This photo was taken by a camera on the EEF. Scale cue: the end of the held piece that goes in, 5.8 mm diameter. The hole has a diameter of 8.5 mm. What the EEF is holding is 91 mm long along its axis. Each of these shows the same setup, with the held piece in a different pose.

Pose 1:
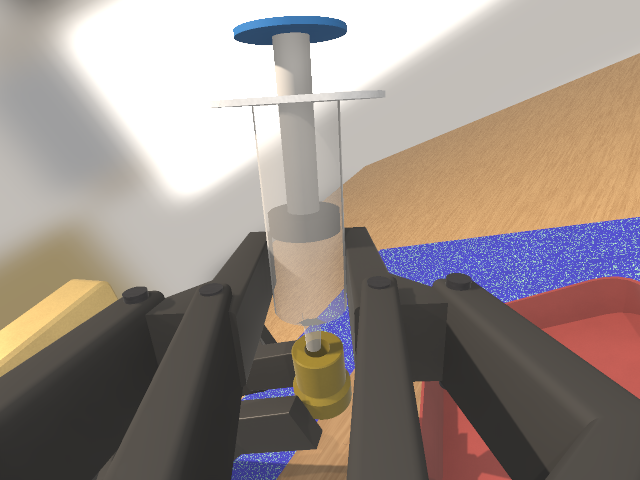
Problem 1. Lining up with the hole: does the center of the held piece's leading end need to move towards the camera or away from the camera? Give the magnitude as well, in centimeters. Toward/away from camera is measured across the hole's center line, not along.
0.11 cm away
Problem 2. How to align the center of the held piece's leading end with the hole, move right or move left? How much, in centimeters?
0.11 cm right
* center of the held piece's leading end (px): [313, 347]
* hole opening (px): [317, 347]
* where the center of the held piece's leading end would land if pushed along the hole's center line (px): [314, 350]

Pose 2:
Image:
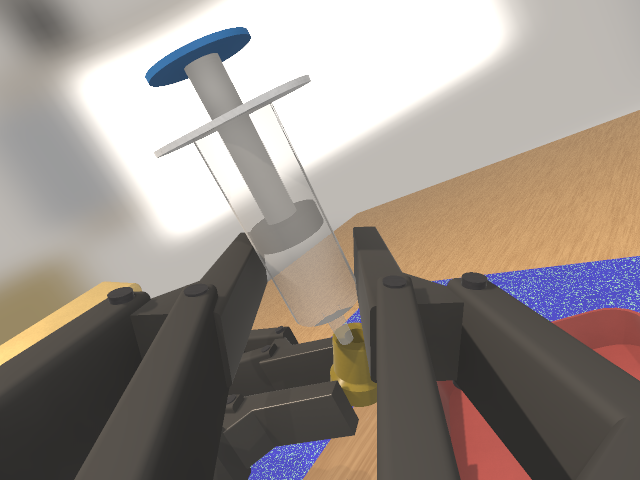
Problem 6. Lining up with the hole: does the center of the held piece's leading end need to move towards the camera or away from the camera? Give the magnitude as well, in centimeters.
0.89 cm away
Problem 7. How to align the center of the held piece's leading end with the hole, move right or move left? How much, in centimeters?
0.34 cm right
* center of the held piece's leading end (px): [346, 339]
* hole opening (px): [356, 335]
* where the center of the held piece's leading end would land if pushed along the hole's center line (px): [347, 351]

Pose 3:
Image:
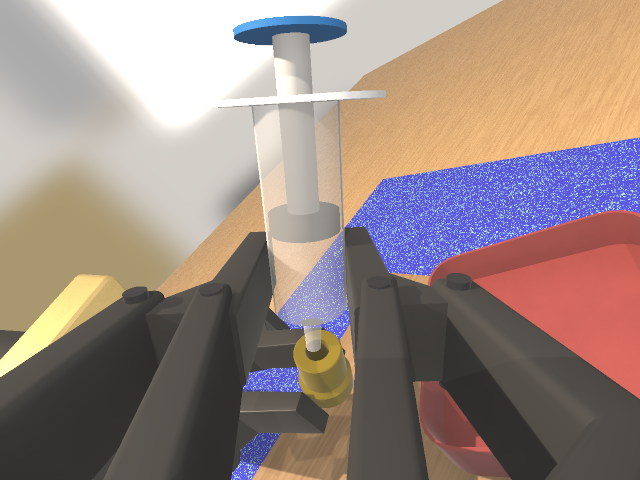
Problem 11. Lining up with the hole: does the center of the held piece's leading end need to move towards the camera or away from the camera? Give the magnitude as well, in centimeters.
0.42 cm away
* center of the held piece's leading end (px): [313, 347]
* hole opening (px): [317, 349]
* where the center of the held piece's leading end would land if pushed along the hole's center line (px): [318, 360]

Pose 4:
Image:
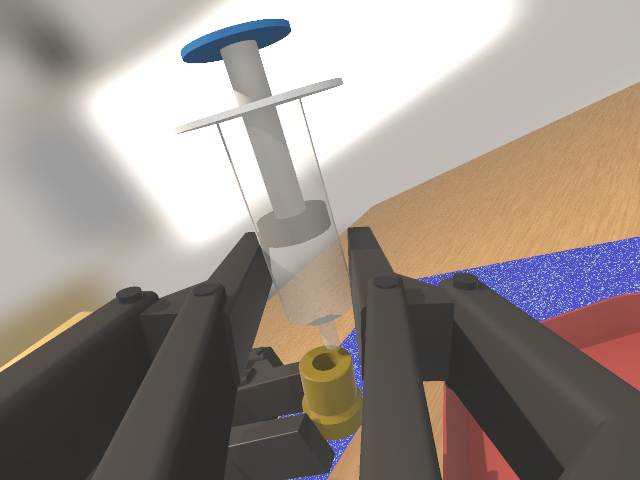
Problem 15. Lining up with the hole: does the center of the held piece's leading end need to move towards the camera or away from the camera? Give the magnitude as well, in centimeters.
0.37 cm towards
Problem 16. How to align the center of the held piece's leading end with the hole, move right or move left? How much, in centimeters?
0.34 cm left
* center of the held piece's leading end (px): [332, 344]
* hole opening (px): [325, 361]
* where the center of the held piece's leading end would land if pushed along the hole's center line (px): [334, 352]
